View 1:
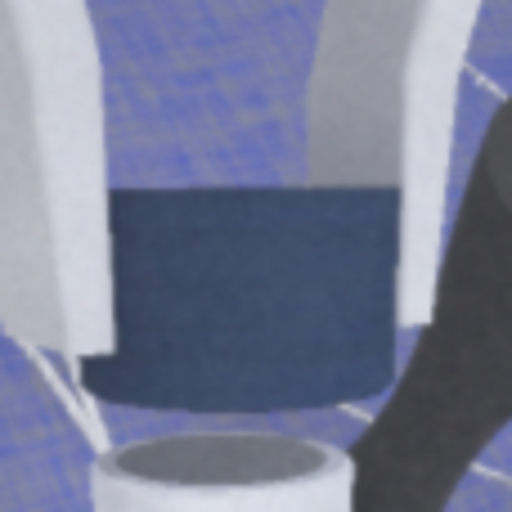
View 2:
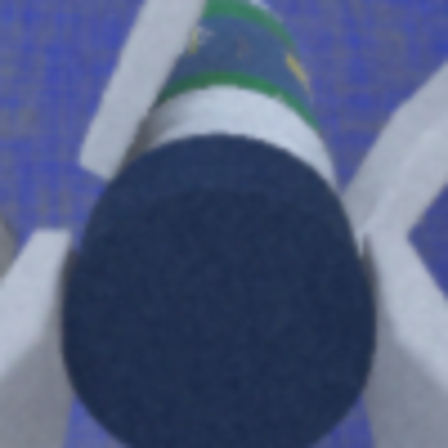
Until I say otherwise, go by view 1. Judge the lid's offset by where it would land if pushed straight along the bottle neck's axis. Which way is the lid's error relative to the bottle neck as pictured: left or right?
Right
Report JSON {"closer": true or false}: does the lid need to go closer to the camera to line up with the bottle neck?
{"closer": false}
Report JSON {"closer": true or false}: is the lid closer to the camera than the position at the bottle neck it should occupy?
{"closer": true}
